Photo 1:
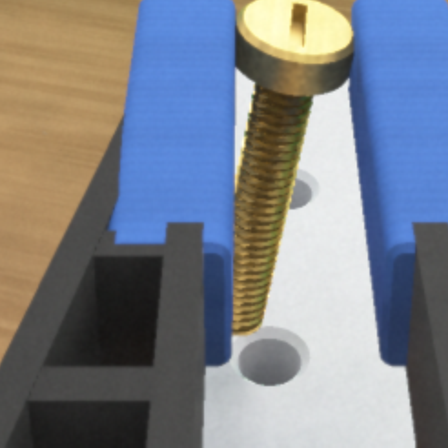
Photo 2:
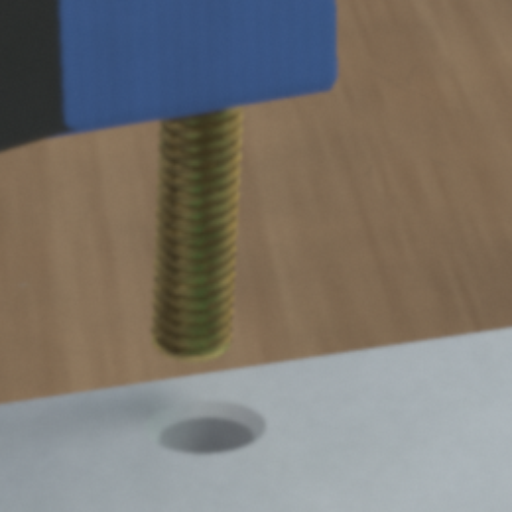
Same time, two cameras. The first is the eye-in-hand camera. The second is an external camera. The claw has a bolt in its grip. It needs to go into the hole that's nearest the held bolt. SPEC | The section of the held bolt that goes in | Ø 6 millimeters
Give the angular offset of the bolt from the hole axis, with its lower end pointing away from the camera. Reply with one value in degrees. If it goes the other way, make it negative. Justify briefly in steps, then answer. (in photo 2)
Lower end at (190, 342)
10 mm back along its center line: (196, 223)
If it were straight, that would be at (187, 213)
The difference has a component of 8.2 px closer to the camera
At about 5.45 px/mm, that's 8.2 / 5.45 = 1.5 mm
Its top leans asin(1.5 / 10) = 9° that way, so its lower end points farther from the camera
Answer: 9

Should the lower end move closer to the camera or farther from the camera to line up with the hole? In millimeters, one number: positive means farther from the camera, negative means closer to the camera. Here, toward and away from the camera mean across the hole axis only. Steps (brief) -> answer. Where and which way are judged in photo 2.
Photo 2: lower end at (190, 342), hole at (205, 426)
Photo 1: lower end at (235, 317), hole at (269, 355)
Let g be the gap along the axis, d the offset away from photo 2's camera, and s the offset to the right in photo 2
s ≈ -0.9 mm
In photo 2 it looks 6.1 mm out along the axis: 0.9 g + 0.43 d = 6.1
In photo 1 it looks -3.6 mm across the axis (right is positive): -0.94 d + 0.33 s = -3.6
Solving: g = 5.1 mm, d = 3.5 mm
Answer: -3.5

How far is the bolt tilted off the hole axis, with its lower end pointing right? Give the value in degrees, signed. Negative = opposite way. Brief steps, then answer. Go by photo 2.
Lower end at (190, 342)
10 mm back along its center line: (196, 223)
If it were straight, that would be at (187, 213)
The difference has a component of 8.9 px right
At about 14.06 px/mm, that's 8.9 / 14.06 = 0.6 mm
Its top leans asin(0.6 / 10) = 3° that way, so its lower end points left
Answer: -3
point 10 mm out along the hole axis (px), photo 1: (270, 284)
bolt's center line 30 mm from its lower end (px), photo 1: (285, 82)
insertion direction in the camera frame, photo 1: [0.00, 0.88, 0.47]
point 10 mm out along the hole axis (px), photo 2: (202, 298)
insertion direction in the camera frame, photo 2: [0.03, 0.95, 0.31]
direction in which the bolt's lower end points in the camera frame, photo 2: [-0.04, 0.89, 0.45]
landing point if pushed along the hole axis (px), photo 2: (192, 405)
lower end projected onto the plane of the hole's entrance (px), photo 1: (235, 352)

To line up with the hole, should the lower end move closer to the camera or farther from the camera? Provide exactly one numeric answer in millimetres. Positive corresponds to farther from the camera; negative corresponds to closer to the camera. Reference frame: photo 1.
-0.4

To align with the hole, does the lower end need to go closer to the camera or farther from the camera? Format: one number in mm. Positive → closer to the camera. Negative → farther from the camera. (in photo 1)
0.4
